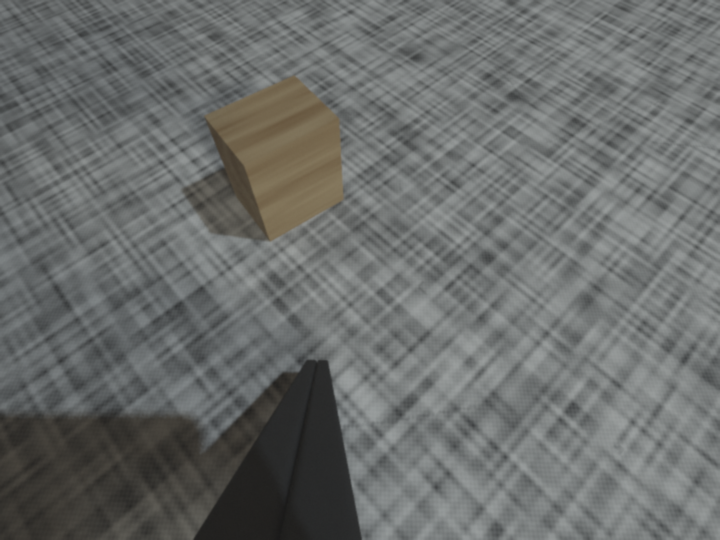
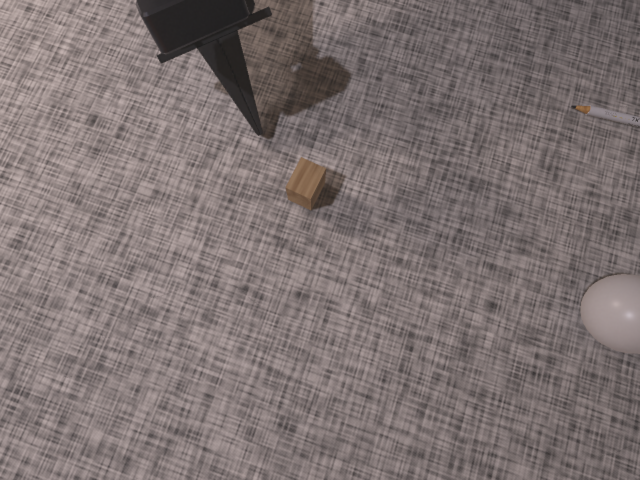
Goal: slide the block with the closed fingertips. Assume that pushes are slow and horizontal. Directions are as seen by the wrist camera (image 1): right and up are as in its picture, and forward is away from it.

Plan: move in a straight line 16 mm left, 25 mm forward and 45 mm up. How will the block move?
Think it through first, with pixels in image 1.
The push goes from [318, 380] to [271, 204].
In image 1, it goes mostly up.
The center of mass is at [281, 162]. Projected to the push's height, it's at [286, 181].
The push's line passes left of the center of mass.
Pushing up, left of the center of mass, turns it clockwise.
Answer: It slides, and turns clockwise by about 25° (seen from above).
